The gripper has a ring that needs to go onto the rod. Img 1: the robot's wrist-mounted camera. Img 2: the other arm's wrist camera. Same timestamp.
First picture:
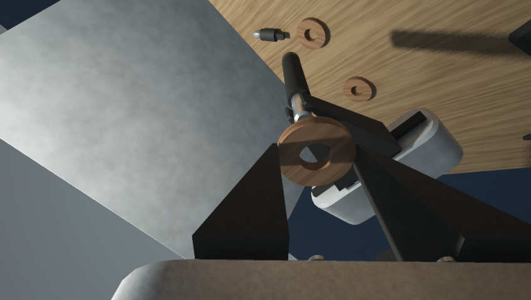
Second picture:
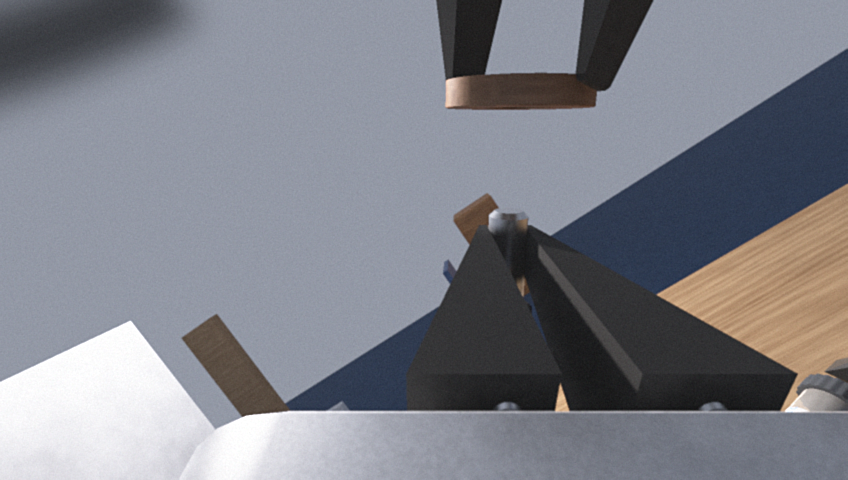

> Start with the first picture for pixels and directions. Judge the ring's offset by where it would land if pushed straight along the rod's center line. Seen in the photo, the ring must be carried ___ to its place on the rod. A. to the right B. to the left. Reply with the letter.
B
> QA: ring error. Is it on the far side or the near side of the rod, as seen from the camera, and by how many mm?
Far side, 2.1 mm
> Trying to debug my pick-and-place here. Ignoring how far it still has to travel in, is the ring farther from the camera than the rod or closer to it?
Farther
